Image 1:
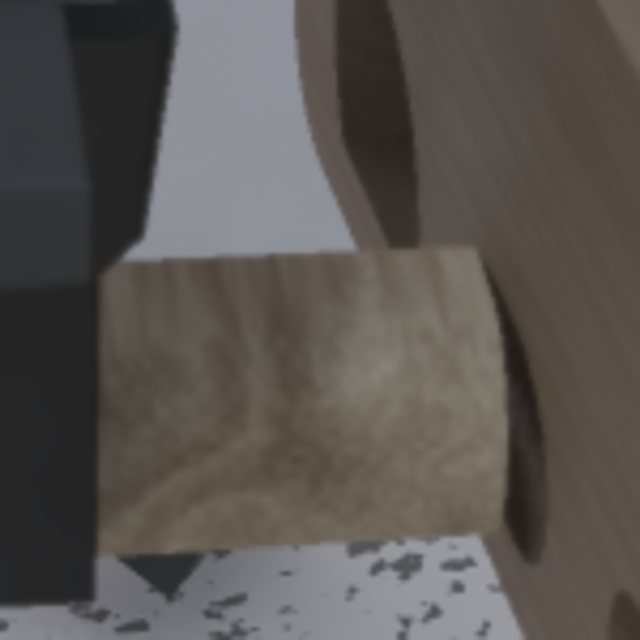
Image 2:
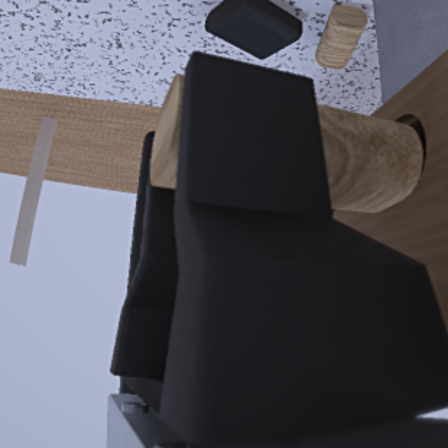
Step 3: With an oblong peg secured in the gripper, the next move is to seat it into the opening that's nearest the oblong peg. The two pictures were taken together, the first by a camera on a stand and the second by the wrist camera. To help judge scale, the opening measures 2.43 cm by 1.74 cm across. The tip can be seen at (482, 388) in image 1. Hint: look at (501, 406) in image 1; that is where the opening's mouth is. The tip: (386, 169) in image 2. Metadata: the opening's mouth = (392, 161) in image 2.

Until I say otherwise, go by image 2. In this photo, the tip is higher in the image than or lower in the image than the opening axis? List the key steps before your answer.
Tip at (386, 169), opening at (392, 161)
Gap along the axis ≈ 1.4 mm
Pushed straight in, it lands at (392, 170)
Its miss has a component of 9.2 px toward the bottom of the picture
Scale that way ≈ 4.77 px/mm
Offset = 9.2 / 4.77 = 1.9 mm
Answer: lower

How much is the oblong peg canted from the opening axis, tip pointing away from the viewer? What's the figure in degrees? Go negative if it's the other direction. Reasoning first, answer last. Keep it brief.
If it were straight, the oblong peg would be seen about 59° from end-on
It's seen about 52° from end-on
Its rear end leans 59 - 52 = 7° toward the viewer, so its tip points away from the viewer
Answer: 7

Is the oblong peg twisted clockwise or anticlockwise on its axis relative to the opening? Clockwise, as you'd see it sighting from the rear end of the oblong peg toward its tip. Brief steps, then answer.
Across its tip, its midline runs from (381, 135) to (391, 205)
Matched to the opening, that would run from (383, 134) to (388, 206)
So it's rolled about 6° anticlockwise
Answer: anticlockwise

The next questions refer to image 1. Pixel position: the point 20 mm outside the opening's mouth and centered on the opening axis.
(204, 453)

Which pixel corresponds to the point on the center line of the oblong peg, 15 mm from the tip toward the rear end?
(255, 399)

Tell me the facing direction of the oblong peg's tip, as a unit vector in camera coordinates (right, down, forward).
[0.96, -0.01, 0.28]

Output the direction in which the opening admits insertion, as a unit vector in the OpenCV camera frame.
[0.93, -0.11, 0.35]

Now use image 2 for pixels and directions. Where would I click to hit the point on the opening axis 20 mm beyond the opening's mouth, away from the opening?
(305, 145)

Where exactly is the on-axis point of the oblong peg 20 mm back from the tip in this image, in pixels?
(302, 155)

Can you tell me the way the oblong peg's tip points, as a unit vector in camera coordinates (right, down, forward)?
[0.94, 0.17, 0.29]

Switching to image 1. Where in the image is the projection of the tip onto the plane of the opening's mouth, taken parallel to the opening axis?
(503, 384)
